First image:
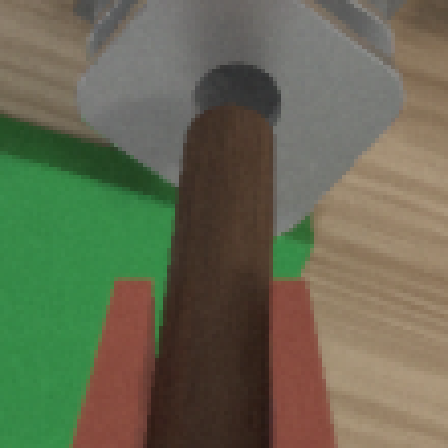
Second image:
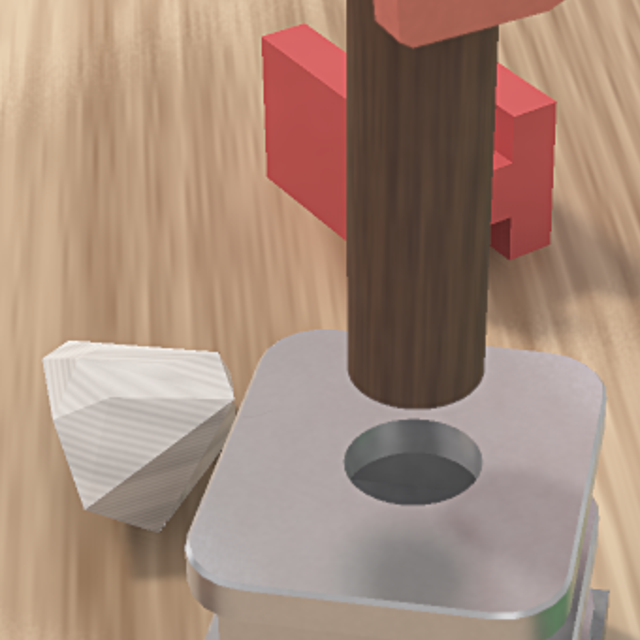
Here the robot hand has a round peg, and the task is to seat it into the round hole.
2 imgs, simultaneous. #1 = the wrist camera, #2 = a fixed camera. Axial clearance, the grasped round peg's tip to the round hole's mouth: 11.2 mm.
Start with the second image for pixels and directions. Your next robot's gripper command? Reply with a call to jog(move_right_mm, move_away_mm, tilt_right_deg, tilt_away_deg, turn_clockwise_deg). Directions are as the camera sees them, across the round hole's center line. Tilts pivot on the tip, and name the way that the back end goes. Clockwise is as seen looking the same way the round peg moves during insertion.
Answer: jog(-0.2, 0.8, -1, 2, 0)
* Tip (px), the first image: [230, 144]
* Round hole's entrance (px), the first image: [236, 103]
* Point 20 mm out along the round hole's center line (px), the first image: [235, 183]
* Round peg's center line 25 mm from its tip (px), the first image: [221, 258]
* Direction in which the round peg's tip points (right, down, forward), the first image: [0.03, -0.34, 0.94]
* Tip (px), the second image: [416, 366]
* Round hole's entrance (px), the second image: [413, 461]
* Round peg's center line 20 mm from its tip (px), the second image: [419, 173]
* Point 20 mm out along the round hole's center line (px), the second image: [414, 277]
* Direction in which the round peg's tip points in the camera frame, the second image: [-0.06, 0.81, 0.59]
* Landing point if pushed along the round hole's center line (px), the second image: [415, 467]
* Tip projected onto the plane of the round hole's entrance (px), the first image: [230, 102]
